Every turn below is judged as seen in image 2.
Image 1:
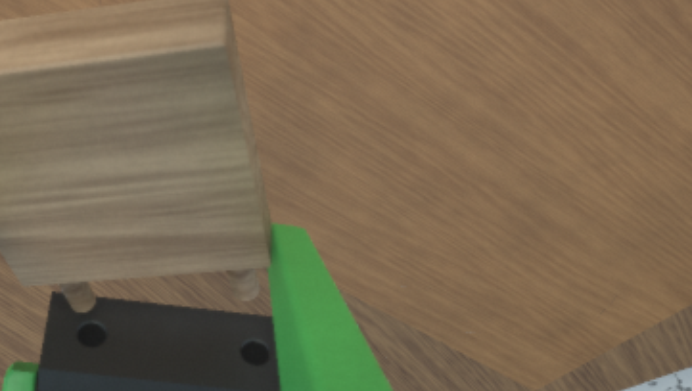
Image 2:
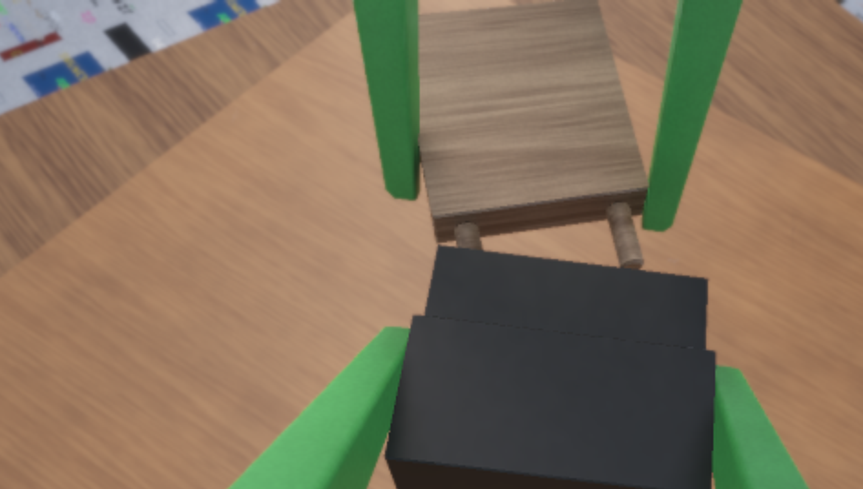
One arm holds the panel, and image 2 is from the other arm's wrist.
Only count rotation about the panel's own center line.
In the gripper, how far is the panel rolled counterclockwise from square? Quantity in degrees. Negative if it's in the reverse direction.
-1

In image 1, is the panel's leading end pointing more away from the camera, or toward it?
away

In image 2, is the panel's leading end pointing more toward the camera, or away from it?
toward
